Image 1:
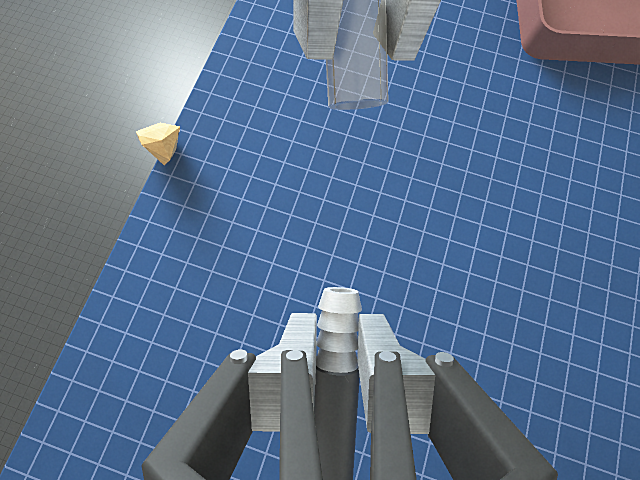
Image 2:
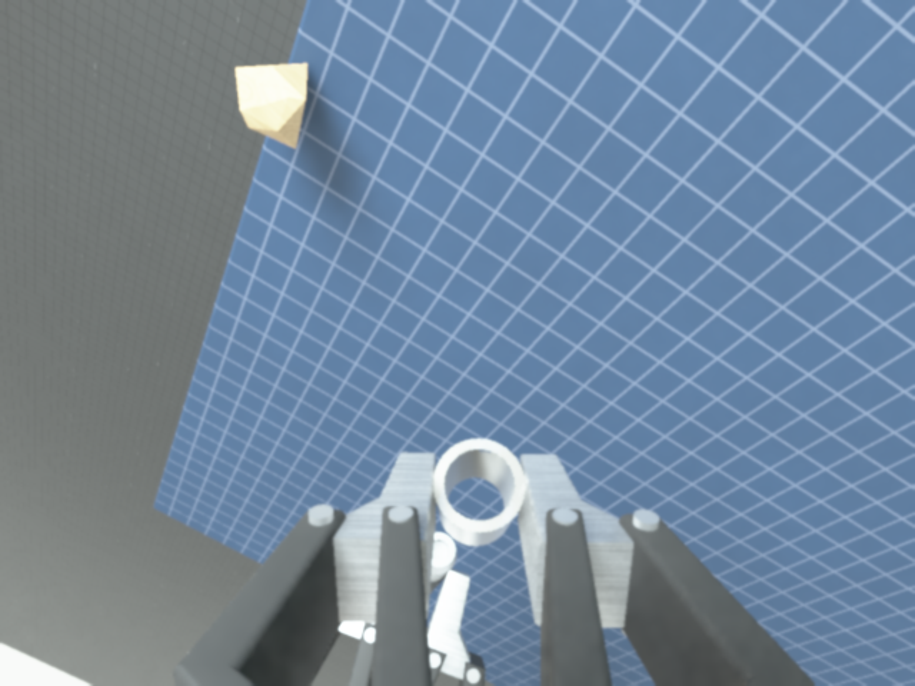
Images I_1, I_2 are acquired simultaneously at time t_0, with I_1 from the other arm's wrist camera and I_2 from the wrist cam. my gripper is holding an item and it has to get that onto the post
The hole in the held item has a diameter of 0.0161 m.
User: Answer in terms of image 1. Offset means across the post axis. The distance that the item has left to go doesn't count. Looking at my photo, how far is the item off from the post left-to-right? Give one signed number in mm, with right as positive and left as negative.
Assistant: +2 mm

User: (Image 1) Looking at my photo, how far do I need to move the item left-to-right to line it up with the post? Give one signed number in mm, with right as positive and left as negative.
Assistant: -2 mm

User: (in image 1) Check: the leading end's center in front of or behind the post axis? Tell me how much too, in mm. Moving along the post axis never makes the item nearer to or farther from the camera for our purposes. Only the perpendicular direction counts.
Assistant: 0 mm

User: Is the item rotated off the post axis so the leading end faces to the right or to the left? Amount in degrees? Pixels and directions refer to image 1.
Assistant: 6.3° right

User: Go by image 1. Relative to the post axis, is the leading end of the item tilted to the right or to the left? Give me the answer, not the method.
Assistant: Right

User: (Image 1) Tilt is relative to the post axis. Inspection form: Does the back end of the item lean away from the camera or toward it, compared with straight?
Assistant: The back end leans 8.9° toward the camera.
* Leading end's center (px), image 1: (358, 105)
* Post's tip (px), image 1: (341, 290)
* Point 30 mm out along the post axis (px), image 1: (346, 206)
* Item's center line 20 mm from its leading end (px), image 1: (355, 42)
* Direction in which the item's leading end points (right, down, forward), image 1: [0.07, 0.98, 0.21]
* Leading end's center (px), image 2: (475, 506)
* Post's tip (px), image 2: (439, 549)
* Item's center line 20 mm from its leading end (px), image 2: (477, 493)
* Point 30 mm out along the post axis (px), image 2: (450, 532)
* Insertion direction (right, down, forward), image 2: [-0.15, 0.51, 0.85]
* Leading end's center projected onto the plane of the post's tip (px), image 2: (444, 550)
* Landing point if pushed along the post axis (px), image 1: (346, 290)
